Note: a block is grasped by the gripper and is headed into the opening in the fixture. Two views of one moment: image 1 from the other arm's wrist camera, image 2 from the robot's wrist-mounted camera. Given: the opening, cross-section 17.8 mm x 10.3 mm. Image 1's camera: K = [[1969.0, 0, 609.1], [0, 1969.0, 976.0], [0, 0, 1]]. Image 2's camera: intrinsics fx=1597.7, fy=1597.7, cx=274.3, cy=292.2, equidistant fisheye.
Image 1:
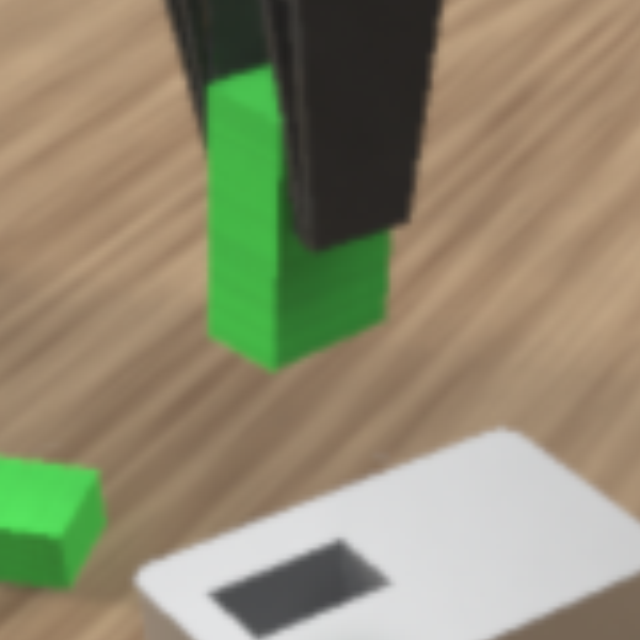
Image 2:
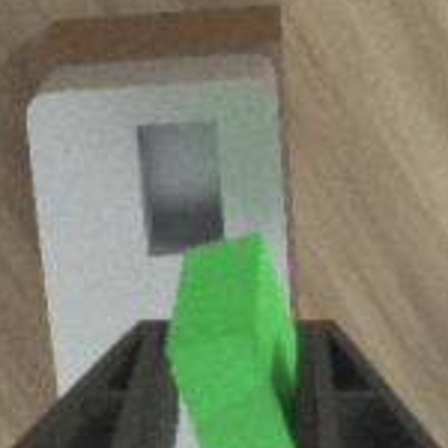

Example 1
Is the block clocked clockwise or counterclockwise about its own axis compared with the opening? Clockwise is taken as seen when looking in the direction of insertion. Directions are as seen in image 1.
Counterclockwise
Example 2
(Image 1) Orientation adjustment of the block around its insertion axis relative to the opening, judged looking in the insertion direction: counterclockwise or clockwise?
clockwise
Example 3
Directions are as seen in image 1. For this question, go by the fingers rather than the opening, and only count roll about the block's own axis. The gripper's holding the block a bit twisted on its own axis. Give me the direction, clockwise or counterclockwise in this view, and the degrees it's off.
Counterclockwise, 16°
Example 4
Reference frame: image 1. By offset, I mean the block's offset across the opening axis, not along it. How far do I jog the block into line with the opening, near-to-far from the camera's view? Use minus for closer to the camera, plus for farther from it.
-10 mm
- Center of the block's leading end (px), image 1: (298, 327)
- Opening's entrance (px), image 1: (300, 588)
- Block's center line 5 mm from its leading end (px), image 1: (299, 282)
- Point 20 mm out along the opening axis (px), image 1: (290, 426)
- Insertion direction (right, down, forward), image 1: [-0.06, 0.68, 0.73]
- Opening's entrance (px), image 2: (180, 189)
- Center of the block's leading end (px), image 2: (243, 304)
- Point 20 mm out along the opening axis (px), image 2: (173, 240)
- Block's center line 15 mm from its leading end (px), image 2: (238, 366)
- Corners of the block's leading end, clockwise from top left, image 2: (183, 250), (262, 230), (302, 357), (226, 376)
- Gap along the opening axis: 25 mm
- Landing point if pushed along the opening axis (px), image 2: (244, 233)
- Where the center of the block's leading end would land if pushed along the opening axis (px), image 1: (310, 534)
